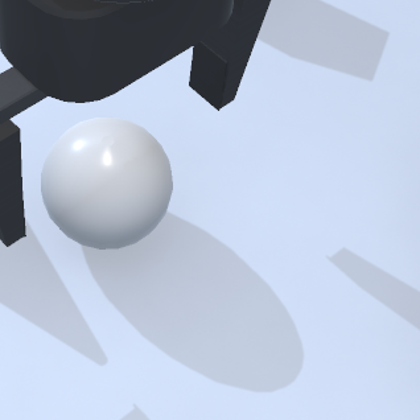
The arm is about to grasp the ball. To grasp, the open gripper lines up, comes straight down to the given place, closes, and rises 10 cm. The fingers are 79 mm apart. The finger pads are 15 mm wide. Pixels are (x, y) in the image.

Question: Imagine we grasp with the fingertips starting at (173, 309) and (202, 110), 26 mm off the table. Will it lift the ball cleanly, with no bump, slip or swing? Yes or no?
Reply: No
